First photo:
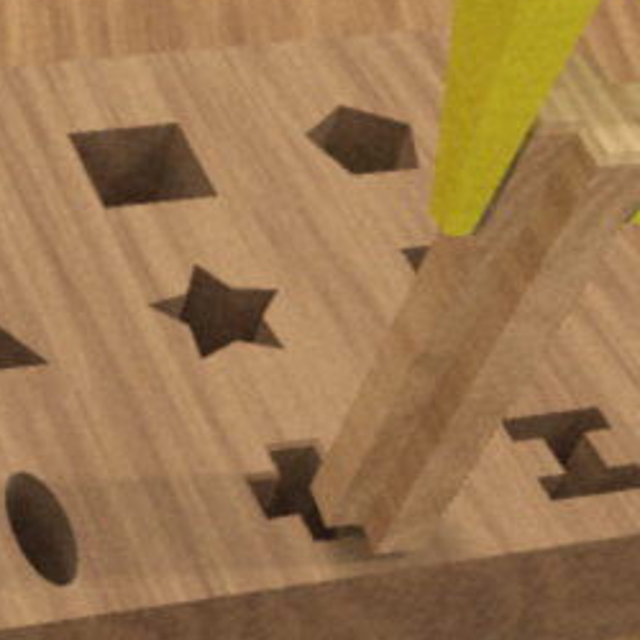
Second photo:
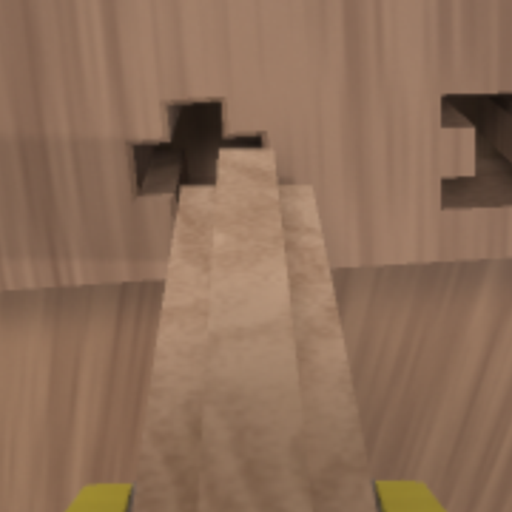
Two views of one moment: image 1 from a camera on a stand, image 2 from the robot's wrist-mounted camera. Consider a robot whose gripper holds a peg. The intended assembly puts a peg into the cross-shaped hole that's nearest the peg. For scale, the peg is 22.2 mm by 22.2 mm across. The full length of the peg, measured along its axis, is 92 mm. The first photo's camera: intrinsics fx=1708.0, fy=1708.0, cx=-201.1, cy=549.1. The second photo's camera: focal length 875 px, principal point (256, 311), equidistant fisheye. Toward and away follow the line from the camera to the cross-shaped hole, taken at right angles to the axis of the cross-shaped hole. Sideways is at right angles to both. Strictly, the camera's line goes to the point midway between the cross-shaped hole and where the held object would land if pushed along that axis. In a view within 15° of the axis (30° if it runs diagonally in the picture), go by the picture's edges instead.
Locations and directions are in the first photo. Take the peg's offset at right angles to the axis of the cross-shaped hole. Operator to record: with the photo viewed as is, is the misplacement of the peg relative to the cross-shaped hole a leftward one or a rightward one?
Rightward

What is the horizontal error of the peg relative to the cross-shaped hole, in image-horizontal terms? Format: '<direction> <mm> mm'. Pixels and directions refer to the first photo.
right 11 mm

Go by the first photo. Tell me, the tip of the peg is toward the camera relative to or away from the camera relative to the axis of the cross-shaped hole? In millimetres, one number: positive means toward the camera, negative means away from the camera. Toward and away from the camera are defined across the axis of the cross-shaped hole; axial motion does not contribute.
1

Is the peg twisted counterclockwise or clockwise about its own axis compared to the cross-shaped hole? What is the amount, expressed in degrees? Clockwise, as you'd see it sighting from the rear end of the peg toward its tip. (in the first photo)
clockwise, 3 deg

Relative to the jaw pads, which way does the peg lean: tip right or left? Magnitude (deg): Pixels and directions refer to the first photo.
0 deg

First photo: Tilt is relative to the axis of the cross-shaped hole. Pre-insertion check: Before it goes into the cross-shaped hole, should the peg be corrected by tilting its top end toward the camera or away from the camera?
Its top end should be tilted 3° away from the camera.

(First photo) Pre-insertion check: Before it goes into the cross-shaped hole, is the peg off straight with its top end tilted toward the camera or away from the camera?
Its top end is tilted 3° toward the camera.

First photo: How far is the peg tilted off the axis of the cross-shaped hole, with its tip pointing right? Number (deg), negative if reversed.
-3

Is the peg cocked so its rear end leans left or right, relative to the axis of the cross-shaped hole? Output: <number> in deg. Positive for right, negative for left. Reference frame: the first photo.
3
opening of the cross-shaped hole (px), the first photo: (315, 488)
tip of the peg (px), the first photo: (374, 505)
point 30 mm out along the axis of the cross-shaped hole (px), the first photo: (364, 372)
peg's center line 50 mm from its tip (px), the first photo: (480, 314)
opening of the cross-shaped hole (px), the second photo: (198, 167)
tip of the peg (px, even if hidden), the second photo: (246, 207)
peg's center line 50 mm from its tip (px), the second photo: (250, 365)
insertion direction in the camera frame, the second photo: [-0.01, -0.43, 0.90]
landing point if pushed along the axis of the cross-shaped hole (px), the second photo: (246, 203)
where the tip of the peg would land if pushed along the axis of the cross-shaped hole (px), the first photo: (371, 513)
